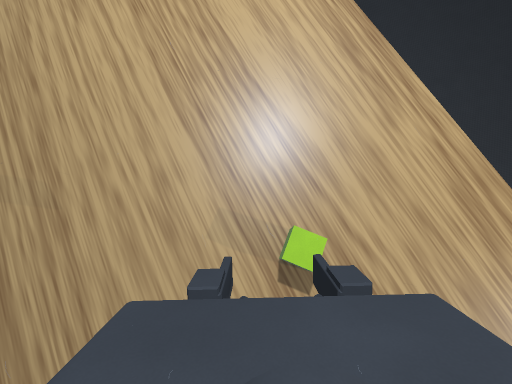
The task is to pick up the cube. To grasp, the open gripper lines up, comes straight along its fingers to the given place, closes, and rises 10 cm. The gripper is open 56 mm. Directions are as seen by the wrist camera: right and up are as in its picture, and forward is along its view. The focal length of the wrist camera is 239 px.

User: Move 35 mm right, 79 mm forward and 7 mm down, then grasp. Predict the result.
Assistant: It's held firmly, and lifts cleanly.
